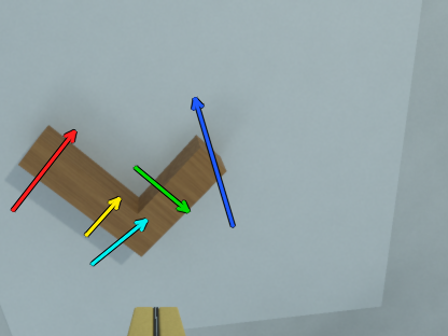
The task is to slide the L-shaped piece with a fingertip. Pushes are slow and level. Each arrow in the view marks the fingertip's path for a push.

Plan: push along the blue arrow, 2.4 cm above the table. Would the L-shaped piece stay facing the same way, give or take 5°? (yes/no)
no
